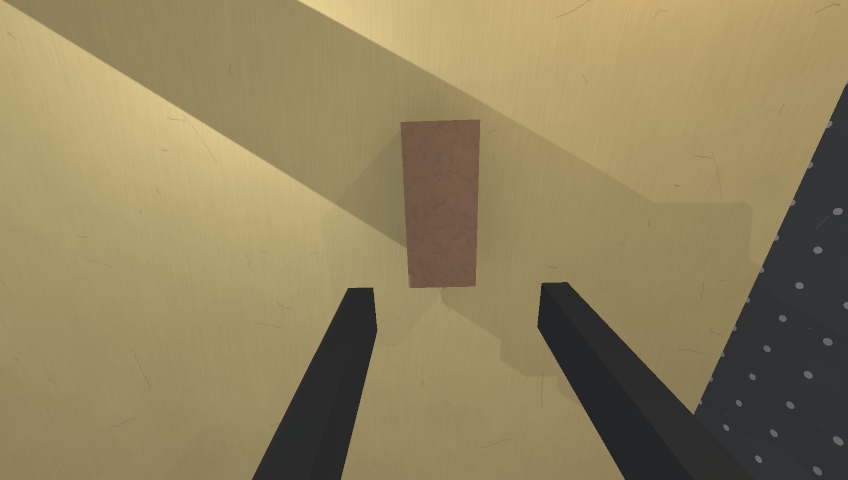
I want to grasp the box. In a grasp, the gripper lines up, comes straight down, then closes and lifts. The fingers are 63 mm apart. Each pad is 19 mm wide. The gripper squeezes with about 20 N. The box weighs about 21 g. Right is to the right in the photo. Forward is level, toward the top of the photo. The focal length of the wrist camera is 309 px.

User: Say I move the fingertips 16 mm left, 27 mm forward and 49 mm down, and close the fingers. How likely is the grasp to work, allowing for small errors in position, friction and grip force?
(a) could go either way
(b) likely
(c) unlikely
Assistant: b

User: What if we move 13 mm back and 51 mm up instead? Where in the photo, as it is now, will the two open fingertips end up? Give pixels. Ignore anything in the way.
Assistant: [346, 464] and [603, 460]

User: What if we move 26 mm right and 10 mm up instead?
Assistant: [443, 324] and [621, 320]

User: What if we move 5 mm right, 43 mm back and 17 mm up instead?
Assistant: [388, 429] and [554, 426]

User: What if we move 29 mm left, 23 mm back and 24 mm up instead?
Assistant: [284, 405] and [469, 402]

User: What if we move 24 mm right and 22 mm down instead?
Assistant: [436, 283] and [575, 280]

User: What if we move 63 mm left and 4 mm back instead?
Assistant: [216, 316] and [376, 312]

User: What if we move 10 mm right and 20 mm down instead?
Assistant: [405, 285] and [547, 281]

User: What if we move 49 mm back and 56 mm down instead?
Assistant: [393, 329] and [497, 327]
